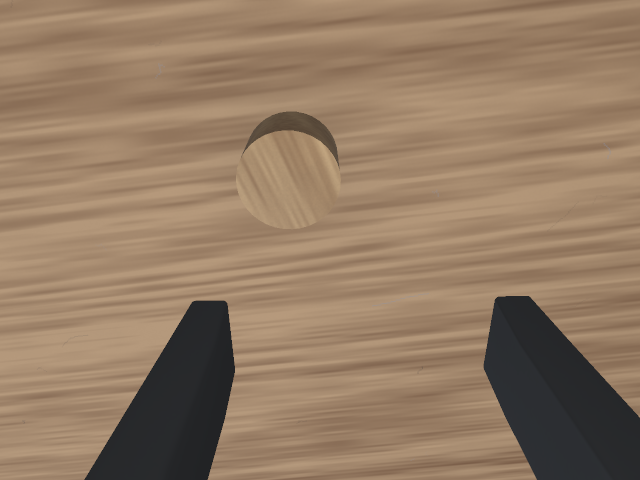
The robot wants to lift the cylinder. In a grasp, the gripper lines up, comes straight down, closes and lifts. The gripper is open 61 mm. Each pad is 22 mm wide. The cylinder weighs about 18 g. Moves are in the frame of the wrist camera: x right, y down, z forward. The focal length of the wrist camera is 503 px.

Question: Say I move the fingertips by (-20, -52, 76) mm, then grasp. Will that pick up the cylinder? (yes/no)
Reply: yes
